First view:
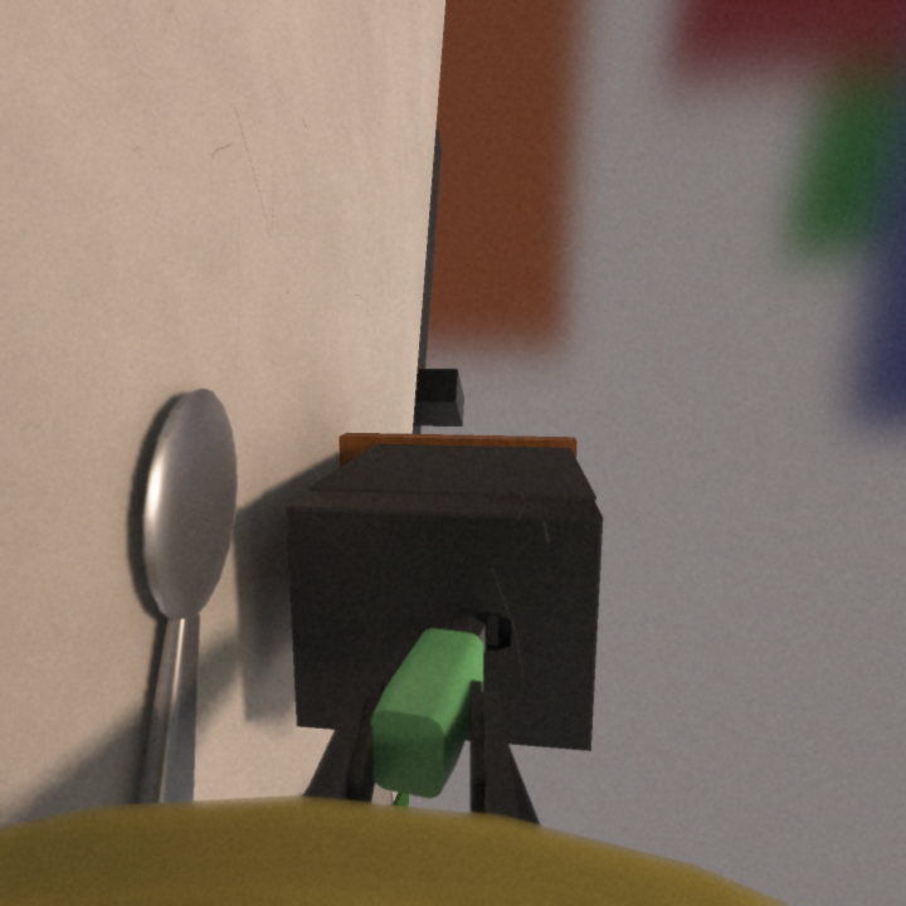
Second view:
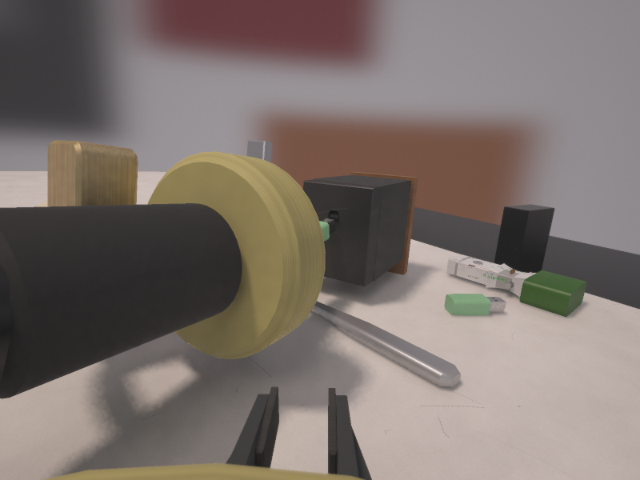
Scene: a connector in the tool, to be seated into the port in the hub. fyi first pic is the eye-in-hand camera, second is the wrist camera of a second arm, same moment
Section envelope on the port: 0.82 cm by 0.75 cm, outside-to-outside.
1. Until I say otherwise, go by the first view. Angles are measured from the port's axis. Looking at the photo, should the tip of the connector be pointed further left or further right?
It should be pointed further left.
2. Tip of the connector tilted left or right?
Right
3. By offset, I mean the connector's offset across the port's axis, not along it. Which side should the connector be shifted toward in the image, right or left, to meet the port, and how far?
Right, 5.0 mm
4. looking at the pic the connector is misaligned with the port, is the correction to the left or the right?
to the right
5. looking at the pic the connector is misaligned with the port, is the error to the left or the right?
to the left
